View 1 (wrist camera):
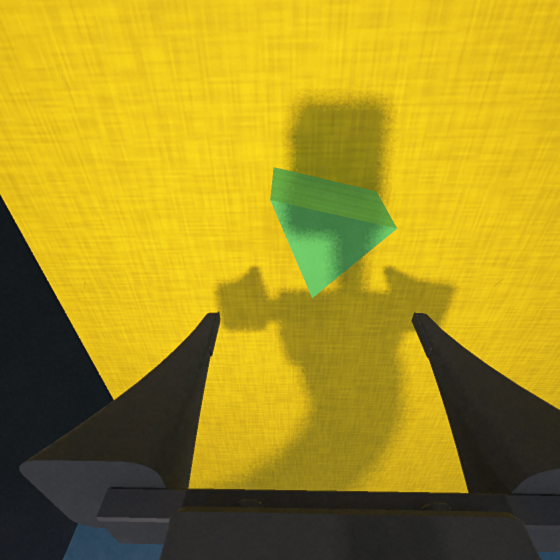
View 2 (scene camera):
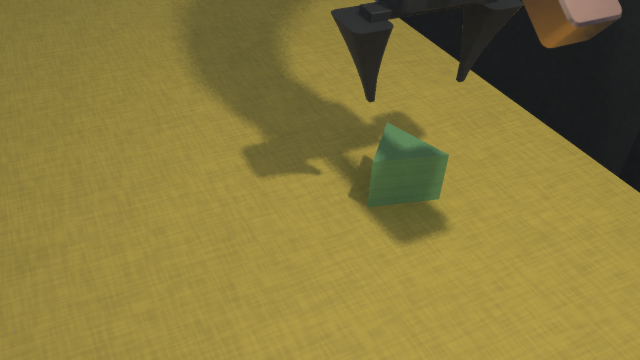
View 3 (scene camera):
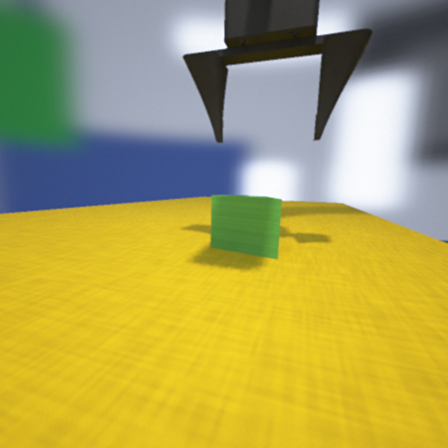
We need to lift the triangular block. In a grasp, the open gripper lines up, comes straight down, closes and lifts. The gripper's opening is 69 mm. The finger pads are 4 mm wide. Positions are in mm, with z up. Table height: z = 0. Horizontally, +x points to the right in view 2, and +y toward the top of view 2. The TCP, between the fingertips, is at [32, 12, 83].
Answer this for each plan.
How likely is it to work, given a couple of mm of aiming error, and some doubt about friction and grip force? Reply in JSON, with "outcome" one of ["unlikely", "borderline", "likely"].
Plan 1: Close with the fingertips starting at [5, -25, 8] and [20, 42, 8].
{"outcome": "likely"}
